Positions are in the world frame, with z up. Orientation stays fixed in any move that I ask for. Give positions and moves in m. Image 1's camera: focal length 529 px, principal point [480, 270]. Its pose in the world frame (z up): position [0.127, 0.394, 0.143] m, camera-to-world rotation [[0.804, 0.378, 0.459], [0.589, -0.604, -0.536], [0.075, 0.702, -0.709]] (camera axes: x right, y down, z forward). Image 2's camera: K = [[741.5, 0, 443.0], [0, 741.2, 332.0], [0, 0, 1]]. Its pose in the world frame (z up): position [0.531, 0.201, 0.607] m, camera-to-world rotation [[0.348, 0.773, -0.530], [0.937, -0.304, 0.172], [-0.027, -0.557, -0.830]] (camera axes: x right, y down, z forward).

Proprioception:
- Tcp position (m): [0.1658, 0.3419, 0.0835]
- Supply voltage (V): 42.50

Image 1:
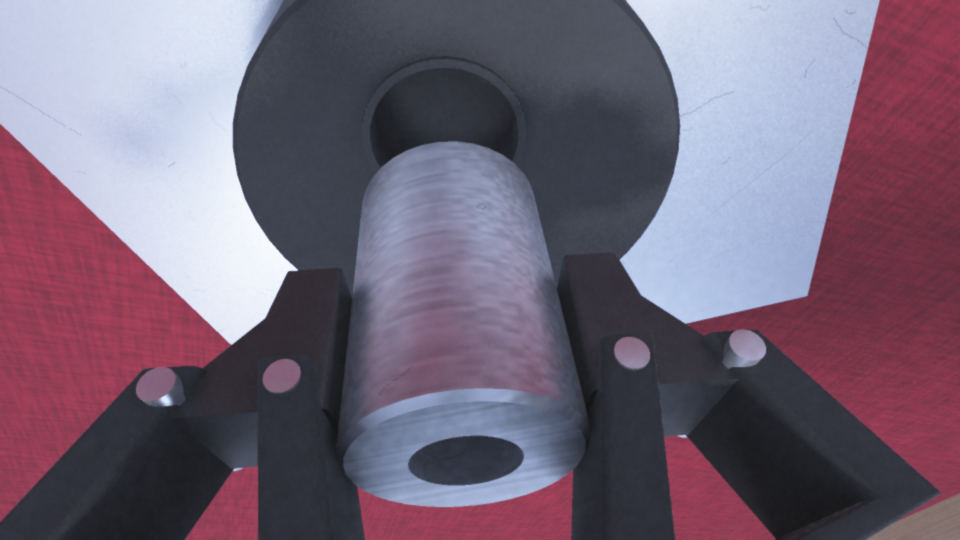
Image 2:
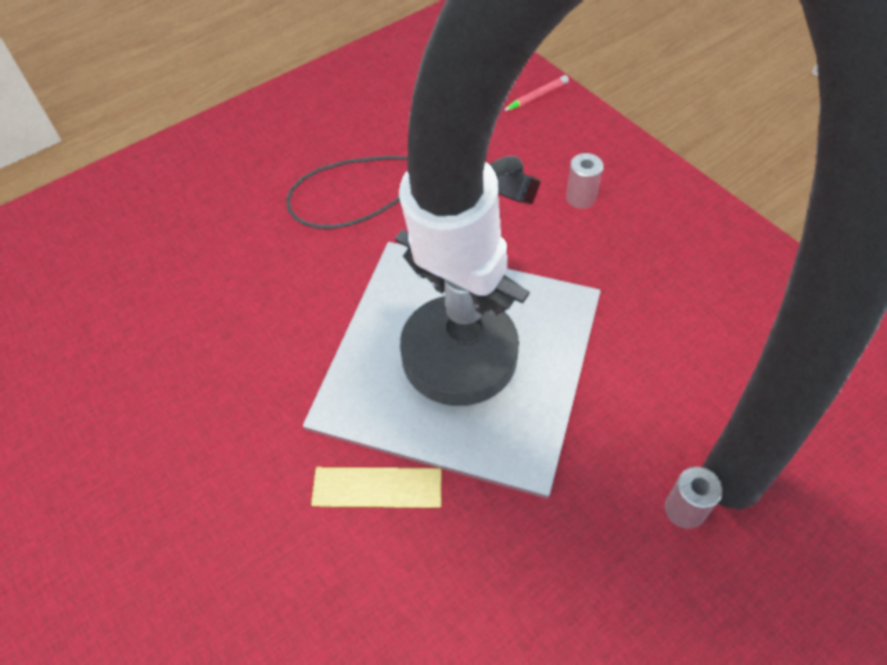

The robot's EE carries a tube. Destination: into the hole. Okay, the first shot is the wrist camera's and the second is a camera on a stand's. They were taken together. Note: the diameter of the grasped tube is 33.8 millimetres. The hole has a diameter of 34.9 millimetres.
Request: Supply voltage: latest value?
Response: 42.50 V

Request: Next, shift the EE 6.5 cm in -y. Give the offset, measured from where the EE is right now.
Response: [0.0000, -0.0650, 0.0000]

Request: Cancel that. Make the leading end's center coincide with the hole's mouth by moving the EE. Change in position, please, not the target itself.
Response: [0.0001, -0.0004, -0.0286]
